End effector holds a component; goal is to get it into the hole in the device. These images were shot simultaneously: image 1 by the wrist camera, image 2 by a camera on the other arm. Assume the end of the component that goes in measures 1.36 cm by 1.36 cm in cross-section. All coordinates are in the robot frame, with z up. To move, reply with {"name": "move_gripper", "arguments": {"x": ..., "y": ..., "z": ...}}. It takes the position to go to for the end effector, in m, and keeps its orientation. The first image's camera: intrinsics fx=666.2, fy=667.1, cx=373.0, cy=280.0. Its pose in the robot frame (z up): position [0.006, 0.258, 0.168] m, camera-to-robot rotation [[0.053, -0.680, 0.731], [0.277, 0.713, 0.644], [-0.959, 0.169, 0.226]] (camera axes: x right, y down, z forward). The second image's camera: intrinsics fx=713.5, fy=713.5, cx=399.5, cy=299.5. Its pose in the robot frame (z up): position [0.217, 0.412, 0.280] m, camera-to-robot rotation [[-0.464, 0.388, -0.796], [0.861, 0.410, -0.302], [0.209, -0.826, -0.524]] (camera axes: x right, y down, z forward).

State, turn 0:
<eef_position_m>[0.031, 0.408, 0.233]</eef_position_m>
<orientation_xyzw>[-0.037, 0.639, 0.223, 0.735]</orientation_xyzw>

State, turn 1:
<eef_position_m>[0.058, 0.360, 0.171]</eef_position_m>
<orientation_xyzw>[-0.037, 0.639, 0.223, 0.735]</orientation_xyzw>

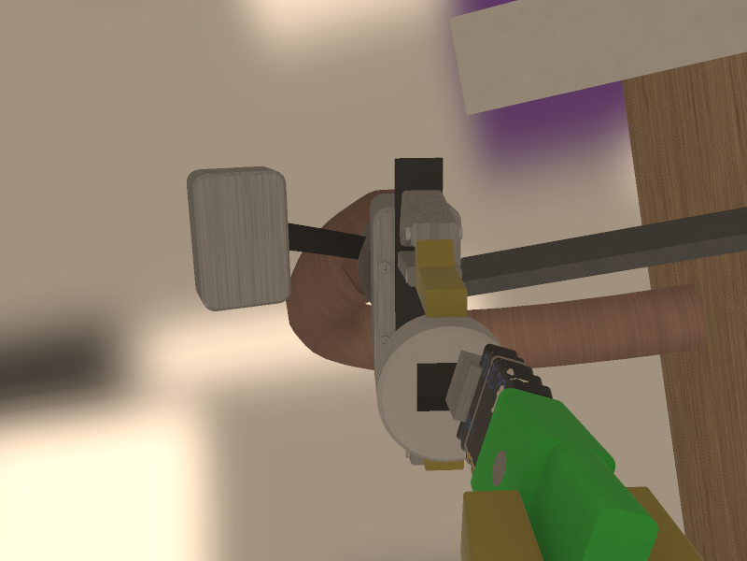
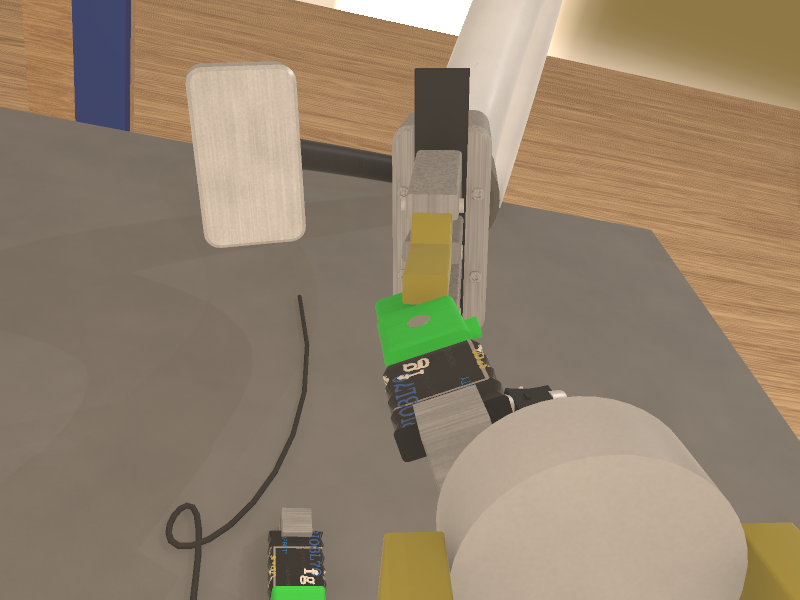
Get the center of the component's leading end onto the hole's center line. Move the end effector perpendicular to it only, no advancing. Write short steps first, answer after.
Now at [0.058, 0.360, 0.171]
Move by [-0.005, 0.006, 0.008]
x: 0.058 - 0.005 = 0.053
y: 0.360 + 0.006 = 0.366
z: 0.171 + 0.008 = 0.179
Answer: {"name": "move_gripper", "arguments": {"x": 0.053, "y": 0.366, "z": 0.179}}
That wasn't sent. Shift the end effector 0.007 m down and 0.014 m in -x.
{"name": "move_gripper", "arguments": {"x": 0.044, "y": 0.360, "z": 0.164}}
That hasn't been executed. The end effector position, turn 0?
[0.031, 0.408, 0.233]
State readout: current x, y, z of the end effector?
[0.058, 0.360, 0.171]
